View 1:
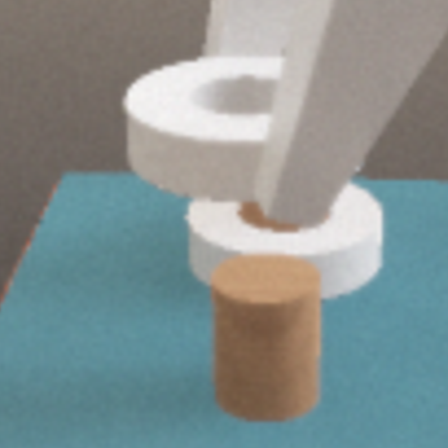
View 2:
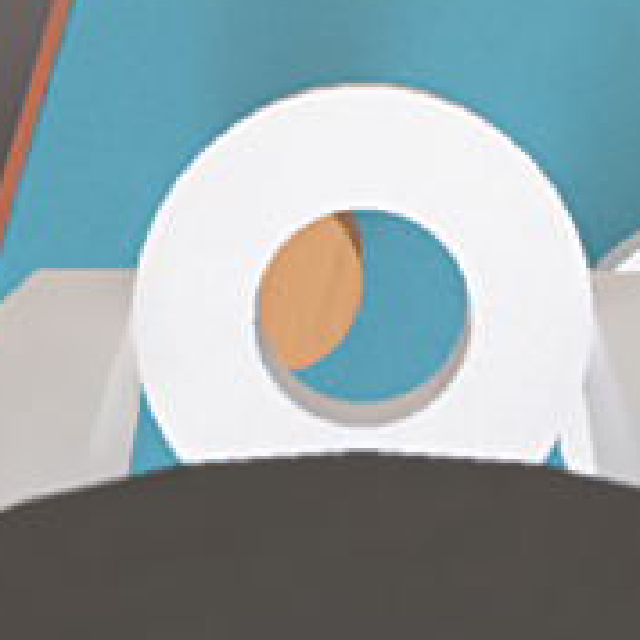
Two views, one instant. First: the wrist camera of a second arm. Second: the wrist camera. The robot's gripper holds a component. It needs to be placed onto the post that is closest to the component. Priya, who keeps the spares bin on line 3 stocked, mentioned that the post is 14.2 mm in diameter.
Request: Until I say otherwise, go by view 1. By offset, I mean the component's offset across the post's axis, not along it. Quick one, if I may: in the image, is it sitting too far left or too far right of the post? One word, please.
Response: left
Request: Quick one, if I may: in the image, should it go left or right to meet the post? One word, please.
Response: right
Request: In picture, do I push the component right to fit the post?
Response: Yes
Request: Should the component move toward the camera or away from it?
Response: toward
